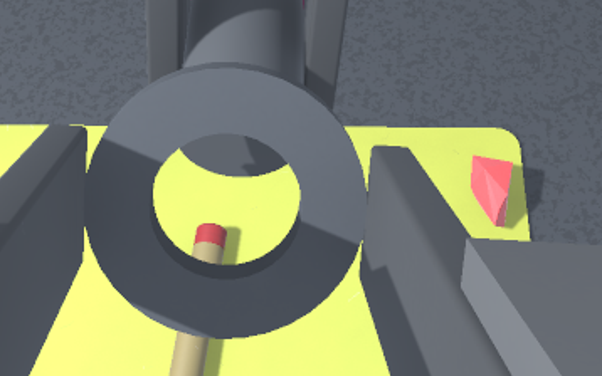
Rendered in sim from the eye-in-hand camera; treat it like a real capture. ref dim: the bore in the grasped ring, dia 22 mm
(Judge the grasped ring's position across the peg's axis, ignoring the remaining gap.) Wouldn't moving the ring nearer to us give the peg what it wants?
No

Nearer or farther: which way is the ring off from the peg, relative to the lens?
Nearer

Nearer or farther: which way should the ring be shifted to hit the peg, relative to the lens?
Farther

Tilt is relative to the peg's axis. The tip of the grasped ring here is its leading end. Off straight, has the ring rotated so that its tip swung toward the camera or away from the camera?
Away from the camera

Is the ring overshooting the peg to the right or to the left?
left

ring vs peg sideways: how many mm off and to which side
1.3 mm, left
